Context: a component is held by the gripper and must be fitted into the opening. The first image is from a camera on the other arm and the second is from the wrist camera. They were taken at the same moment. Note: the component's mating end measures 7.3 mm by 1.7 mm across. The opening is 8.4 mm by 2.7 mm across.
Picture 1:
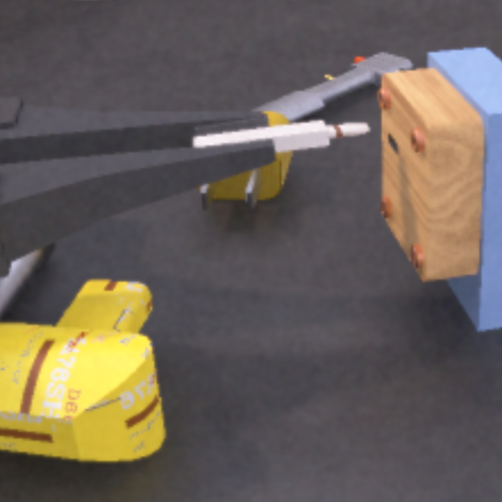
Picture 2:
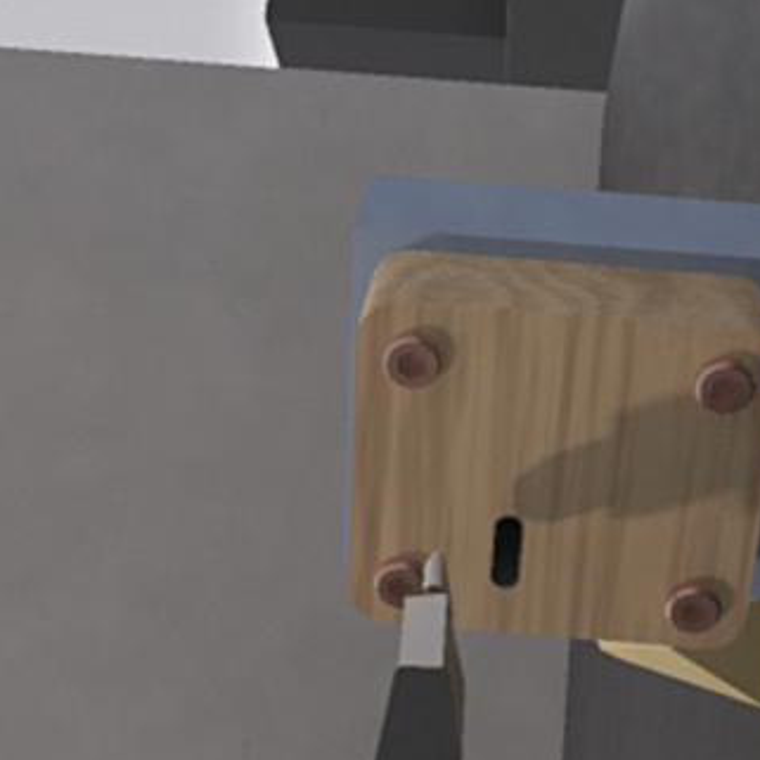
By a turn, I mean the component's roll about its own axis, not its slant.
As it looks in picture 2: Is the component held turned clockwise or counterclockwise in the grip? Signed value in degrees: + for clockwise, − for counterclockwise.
-12
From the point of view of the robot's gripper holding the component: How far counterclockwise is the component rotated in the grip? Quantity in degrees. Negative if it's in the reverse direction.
12
